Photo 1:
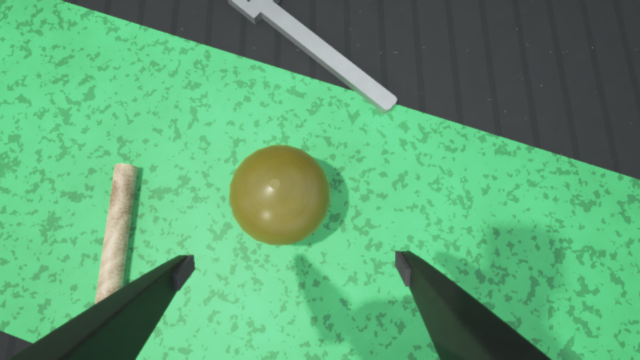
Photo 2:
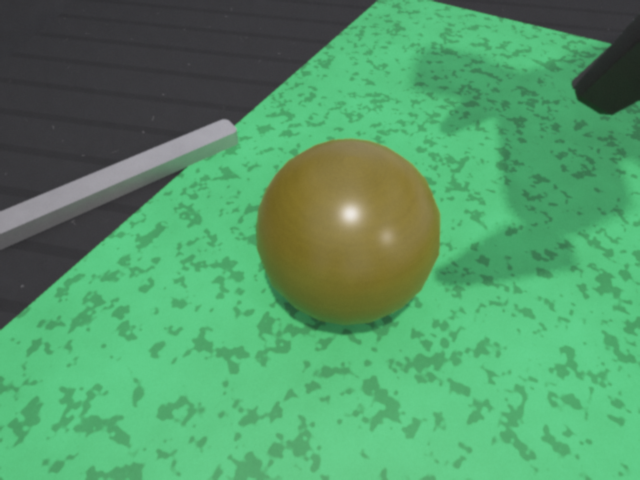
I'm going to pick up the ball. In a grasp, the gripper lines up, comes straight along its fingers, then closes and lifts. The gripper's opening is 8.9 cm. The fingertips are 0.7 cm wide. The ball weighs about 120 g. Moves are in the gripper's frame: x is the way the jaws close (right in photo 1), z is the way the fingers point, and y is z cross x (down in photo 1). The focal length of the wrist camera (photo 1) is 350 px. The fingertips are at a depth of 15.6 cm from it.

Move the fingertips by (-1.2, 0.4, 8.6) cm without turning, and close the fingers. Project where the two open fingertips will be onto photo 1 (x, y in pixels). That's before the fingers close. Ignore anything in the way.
(220, 213) and (350, 211)

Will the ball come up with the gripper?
Yes.

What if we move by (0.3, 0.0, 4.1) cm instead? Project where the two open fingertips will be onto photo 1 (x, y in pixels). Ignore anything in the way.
(225, 230) and (383, 227)

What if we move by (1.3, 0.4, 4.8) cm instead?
(245, 232) and (398, 229)
